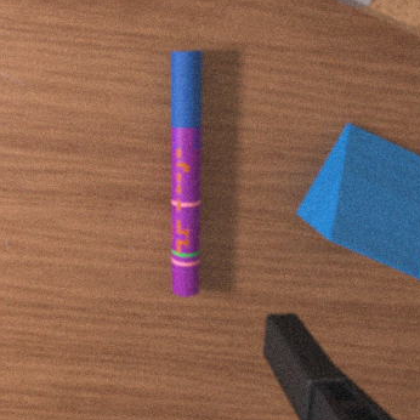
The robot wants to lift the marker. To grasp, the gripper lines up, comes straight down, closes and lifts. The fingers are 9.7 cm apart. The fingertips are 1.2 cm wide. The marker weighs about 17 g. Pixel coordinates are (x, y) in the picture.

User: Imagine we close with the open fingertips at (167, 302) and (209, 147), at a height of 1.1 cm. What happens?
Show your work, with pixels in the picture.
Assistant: Way in: a finger hits the marker at (198, 143).
Answer: A finger hits the marker on the way in.
